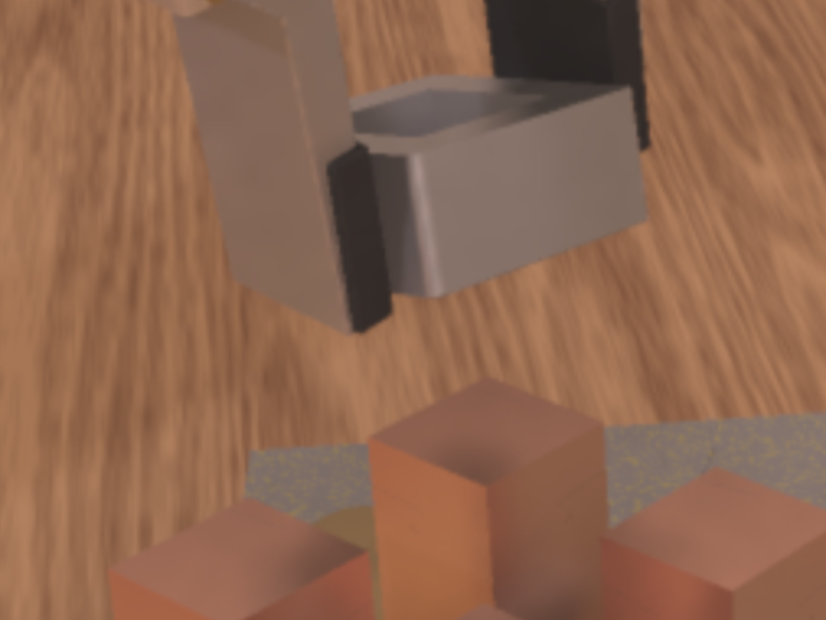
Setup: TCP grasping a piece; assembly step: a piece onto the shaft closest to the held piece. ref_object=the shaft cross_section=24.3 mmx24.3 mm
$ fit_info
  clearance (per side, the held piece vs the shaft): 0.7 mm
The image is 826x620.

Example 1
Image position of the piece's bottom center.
[445, 247]

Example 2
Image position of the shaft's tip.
[486, 429]

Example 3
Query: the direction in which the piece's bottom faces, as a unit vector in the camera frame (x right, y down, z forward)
[0.10, 0.96, 0.26]

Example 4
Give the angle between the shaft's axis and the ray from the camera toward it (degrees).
62

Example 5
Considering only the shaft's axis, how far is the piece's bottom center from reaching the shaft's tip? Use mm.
28.3 mm

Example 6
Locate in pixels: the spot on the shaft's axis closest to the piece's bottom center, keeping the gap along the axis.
[474, 257]

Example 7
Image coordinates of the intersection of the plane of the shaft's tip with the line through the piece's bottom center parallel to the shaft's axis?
[458, 418]

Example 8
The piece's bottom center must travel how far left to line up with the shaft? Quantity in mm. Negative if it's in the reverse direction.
-3.9

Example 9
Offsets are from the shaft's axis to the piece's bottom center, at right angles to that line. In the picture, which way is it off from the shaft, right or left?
left

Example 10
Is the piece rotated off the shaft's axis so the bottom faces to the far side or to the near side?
Near side

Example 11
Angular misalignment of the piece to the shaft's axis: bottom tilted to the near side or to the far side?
Near side

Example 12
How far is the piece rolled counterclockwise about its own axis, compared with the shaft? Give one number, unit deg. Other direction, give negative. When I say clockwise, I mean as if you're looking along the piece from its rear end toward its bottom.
0

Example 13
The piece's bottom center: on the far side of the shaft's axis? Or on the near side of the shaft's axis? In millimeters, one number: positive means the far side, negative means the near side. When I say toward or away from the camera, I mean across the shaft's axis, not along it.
4.1

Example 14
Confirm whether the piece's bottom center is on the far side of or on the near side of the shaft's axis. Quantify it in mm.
4.1 mm to the far side

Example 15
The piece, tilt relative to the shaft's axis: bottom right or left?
Right

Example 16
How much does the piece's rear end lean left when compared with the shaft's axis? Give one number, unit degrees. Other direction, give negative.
5

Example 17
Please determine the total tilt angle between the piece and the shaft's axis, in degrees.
12
